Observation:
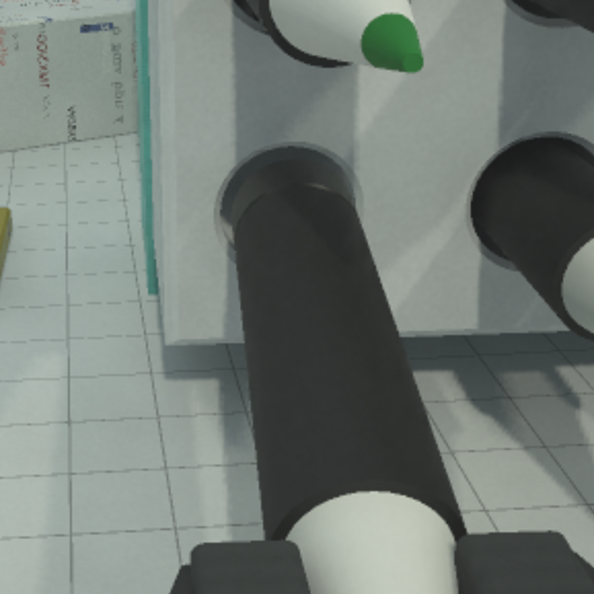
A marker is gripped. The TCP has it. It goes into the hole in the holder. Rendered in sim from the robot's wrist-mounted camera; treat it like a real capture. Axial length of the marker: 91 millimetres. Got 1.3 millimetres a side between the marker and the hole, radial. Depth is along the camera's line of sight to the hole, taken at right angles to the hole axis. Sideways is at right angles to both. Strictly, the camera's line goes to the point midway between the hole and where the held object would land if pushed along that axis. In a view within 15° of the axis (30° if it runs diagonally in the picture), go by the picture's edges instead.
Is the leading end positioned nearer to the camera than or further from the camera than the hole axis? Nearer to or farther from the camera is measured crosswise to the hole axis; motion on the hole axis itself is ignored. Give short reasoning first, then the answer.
Leading end at (291, 211), hole at (288, 213)
Gap along the axis ≈ 4.7 mm
Pushed straight in, it lands at (285, 198)
Its miss has a component of 14.8 px nearer to the camera
Scale that way ≈ 7.08 px/mm
Offset = 14.8 / 7.08 = 2.1 mm
Answer: Nearer
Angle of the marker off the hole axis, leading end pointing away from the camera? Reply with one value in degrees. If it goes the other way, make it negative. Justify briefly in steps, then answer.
If it were straight, the marker would be seen about 23° from end-on
It's seen about 26° from end-on
Its tail end leans 26 - 23 = 3° further from the camera, so its leading end points nearer to the camera
Answer: -3
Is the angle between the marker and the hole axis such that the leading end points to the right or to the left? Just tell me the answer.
Right
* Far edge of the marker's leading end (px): (310, 254)
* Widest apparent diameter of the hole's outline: 138 px
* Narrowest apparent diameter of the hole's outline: 124 px
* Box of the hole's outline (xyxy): [221, 148, 356, 275]
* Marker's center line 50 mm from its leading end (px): (346, 461)
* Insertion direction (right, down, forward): [-0.01, -0.38, 0.92]
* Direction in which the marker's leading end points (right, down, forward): [0.05, -0.44, 0.89]
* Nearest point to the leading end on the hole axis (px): (294, 226)
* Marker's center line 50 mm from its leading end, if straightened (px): (386, 427)
